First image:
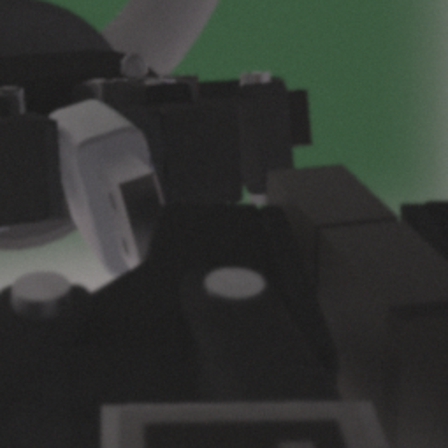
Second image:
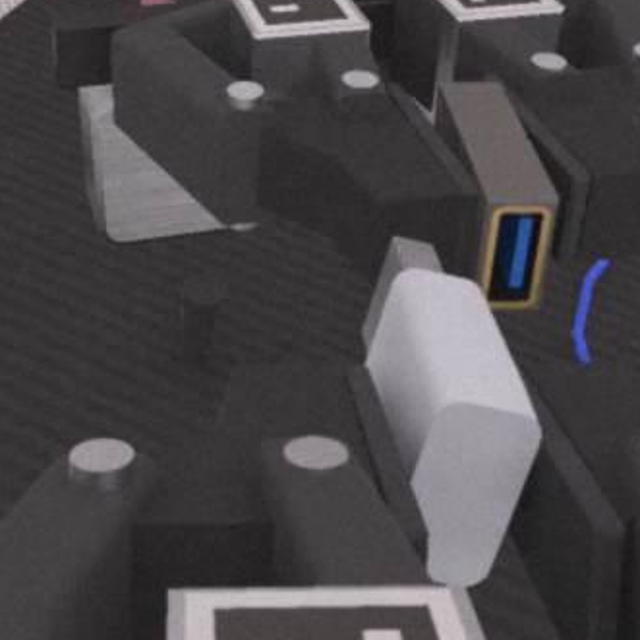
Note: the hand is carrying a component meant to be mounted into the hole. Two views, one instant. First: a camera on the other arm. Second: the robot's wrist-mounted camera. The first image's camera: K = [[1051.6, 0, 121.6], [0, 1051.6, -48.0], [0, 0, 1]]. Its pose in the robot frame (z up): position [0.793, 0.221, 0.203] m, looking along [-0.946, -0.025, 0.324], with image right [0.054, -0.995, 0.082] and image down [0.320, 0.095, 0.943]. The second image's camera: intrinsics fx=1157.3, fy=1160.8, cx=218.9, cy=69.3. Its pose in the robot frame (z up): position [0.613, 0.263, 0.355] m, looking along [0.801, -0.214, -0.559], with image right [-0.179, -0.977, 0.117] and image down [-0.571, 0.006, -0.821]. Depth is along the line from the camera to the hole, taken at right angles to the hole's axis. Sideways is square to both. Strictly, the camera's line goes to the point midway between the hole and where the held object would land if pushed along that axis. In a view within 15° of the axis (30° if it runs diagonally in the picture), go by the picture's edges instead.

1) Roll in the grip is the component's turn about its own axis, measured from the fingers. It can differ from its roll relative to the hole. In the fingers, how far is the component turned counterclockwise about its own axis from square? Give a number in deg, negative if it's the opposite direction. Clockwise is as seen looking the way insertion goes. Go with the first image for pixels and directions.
-13.5
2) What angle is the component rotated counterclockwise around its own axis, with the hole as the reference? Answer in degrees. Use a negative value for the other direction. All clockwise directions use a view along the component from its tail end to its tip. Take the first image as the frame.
-13.4
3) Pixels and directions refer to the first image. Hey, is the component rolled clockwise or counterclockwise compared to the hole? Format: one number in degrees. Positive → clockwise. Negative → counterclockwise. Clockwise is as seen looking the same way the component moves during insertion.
13.4
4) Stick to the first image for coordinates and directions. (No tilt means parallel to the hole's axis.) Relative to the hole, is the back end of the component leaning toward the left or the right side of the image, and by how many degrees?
Toward the left side, 6.2 degrees
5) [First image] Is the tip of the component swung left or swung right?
It's swung right.
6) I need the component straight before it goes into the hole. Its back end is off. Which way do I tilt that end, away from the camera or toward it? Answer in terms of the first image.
Toward the camera.
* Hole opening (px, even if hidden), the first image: [301, 236]
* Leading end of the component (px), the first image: [150, 231]
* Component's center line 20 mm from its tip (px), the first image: [110, 187]
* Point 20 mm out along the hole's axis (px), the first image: [241, 163]
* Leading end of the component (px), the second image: [396, 288]
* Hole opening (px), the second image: [514, 258]
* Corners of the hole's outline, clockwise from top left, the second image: [499, 212], [544, 212], [528, 301], [486, 302]
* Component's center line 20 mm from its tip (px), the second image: [430, 396]
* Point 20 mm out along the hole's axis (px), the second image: [566, 382]
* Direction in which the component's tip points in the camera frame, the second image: [-0.01, -0.31, 0.95]
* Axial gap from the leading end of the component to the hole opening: 6.5 mm
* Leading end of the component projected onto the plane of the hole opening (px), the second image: [387, 251]
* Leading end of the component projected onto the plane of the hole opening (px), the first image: [165, 259]
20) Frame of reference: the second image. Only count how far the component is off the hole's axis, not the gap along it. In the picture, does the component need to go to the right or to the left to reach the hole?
It needs to go to the right.
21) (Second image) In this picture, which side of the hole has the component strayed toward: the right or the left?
It has strayed toward the left.
